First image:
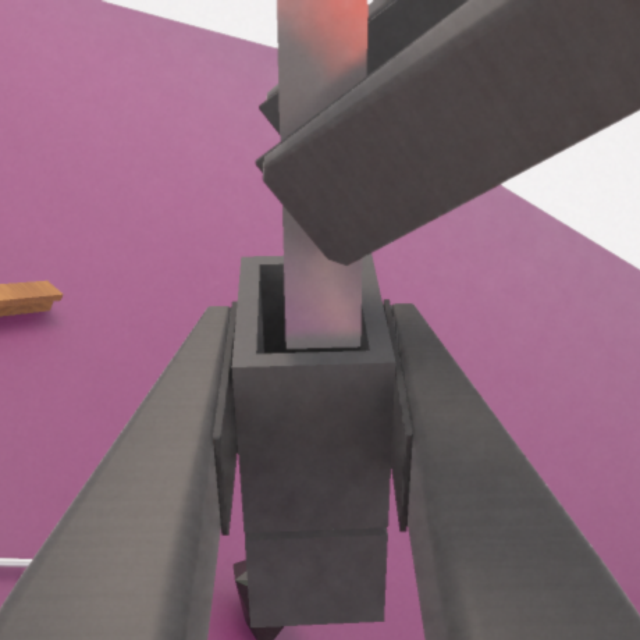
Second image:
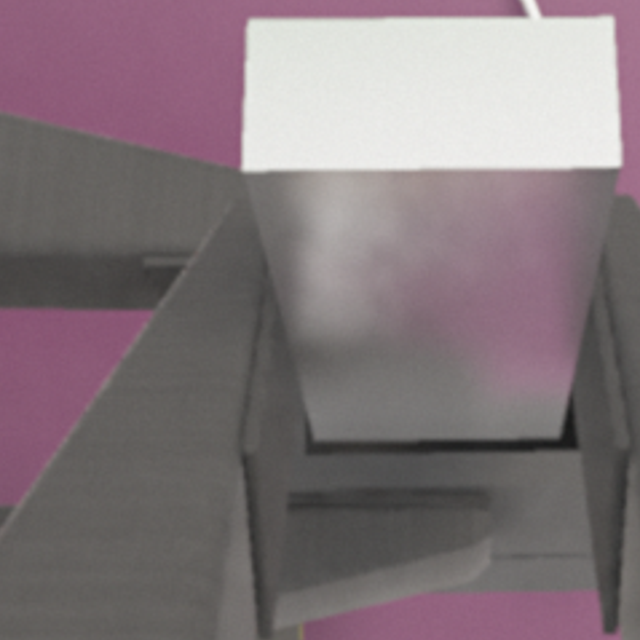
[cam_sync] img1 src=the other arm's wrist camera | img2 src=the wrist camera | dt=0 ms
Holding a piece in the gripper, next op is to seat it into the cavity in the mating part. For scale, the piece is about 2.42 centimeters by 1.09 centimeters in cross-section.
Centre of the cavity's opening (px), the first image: (310, 303)
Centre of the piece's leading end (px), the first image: (320, 308)
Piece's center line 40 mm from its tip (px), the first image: (318, 49)
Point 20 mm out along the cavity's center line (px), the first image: (308, 186)
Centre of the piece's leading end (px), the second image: (436, 386)
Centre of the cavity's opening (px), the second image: (455, 372)
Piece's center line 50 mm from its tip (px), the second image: (433, 176)
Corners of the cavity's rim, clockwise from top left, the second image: (308, 296), (599, 293), (607, 450), (304, 454)
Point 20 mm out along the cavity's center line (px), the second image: (457, 302)
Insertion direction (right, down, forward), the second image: [-0.02, 0.38, 0.93]
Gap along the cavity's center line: 0.2 mm
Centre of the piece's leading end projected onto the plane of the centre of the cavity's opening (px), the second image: (436, 387)
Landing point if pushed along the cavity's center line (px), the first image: (320, 309)

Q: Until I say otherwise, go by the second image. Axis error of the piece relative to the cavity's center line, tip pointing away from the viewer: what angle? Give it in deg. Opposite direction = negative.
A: 0

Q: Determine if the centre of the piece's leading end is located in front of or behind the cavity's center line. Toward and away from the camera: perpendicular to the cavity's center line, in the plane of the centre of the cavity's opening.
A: In front

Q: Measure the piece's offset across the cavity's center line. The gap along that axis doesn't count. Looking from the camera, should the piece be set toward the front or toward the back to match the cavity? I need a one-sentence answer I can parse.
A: It should be set toward the back.

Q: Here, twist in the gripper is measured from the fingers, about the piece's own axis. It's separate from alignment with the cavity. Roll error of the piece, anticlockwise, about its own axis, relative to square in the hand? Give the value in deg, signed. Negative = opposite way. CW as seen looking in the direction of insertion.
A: 0
